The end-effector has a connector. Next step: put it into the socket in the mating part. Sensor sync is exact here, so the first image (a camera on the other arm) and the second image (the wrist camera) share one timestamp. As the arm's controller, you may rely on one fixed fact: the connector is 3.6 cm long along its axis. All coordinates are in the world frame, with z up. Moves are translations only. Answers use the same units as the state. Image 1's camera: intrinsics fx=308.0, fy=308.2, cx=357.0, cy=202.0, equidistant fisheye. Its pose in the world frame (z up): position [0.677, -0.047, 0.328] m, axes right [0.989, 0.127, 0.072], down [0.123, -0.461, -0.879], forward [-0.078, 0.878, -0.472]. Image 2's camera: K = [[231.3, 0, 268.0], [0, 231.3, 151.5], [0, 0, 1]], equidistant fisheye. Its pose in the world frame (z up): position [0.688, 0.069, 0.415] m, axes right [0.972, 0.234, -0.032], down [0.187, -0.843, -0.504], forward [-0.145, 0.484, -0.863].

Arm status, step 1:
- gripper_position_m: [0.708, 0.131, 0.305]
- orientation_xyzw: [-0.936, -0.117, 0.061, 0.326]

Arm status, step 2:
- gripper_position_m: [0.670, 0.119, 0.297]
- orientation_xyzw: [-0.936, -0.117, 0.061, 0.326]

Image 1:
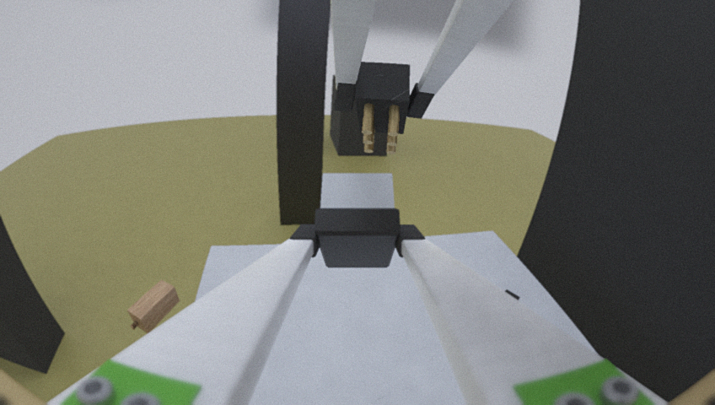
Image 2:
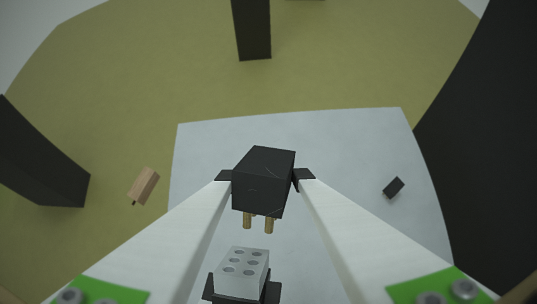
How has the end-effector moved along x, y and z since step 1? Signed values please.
[-0.038, -0.012, -0.008]
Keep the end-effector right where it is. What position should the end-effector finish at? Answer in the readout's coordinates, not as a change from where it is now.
[0.670, 0.119, 0.297]
